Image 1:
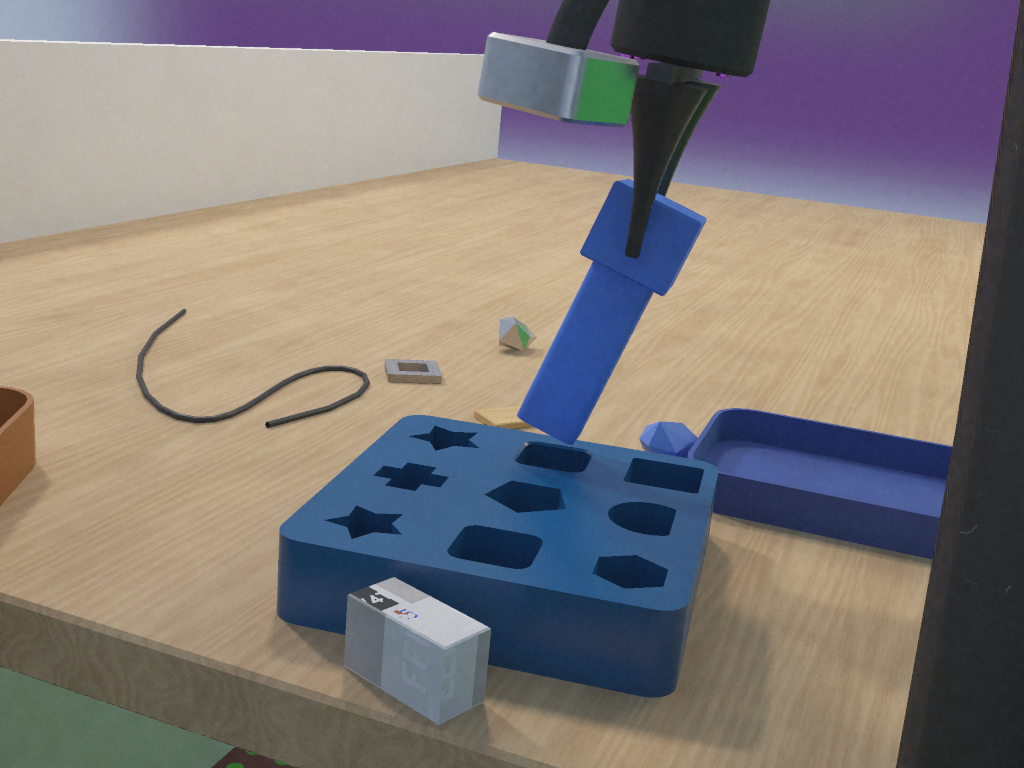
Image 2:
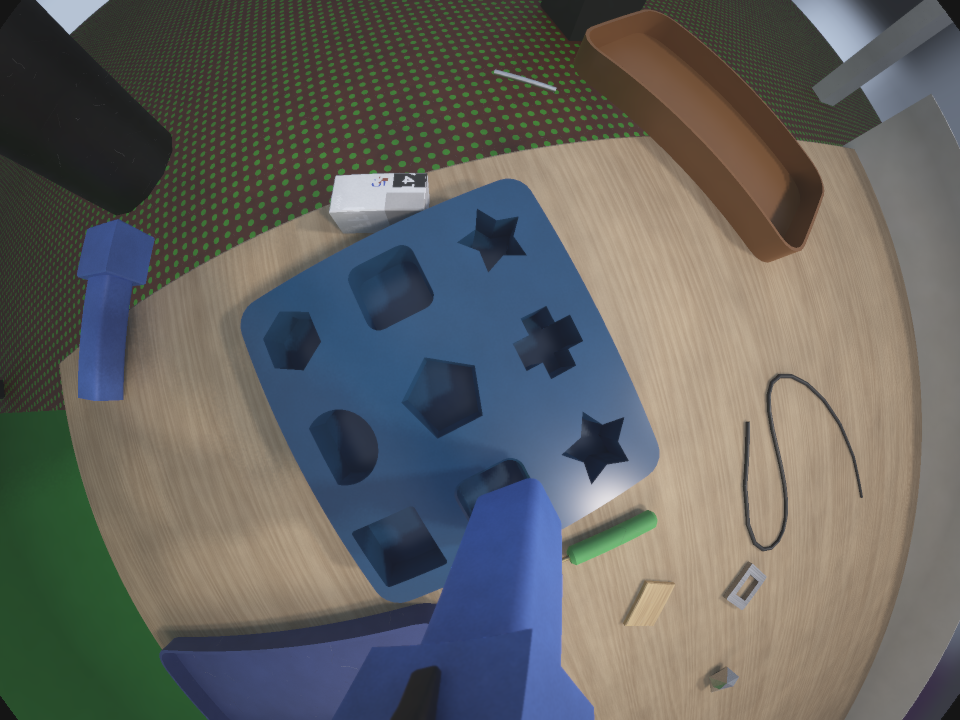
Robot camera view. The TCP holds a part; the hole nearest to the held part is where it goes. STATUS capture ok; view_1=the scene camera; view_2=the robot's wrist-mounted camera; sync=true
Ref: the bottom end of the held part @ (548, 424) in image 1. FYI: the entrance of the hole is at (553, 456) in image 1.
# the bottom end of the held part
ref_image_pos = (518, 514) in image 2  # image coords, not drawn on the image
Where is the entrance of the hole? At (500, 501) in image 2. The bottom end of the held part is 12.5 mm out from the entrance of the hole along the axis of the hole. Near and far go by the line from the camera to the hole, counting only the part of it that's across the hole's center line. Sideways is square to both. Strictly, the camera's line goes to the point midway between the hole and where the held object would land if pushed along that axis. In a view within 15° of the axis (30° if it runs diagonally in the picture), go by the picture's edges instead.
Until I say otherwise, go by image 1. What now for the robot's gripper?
Tilt the part's back end 20.1° left, pivoting on its leading end. Shift the part 4 mm right and 4 mm towards the camera. Then push it straight in.
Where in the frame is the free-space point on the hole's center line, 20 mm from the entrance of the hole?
(558, 412)
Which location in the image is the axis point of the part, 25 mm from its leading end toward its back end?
(574, 373)
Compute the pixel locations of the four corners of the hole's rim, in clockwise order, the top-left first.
(528, 440), (593, 451), (581, 473), (512, 461)
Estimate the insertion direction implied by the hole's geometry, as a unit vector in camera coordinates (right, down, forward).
[-0.09, 0.95, 0.29]
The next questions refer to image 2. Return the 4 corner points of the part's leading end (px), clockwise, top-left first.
(471, 498), (536, 474), (565, 529), (502, 549)
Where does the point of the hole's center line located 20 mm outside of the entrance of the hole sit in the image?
(507, 519)
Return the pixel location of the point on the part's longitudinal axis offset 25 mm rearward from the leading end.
(511, 556)
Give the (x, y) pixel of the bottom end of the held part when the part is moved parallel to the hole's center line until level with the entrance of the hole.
(513, 504)
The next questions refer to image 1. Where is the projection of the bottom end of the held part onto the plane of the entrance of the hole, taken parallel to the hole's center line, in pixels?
(546, 452)
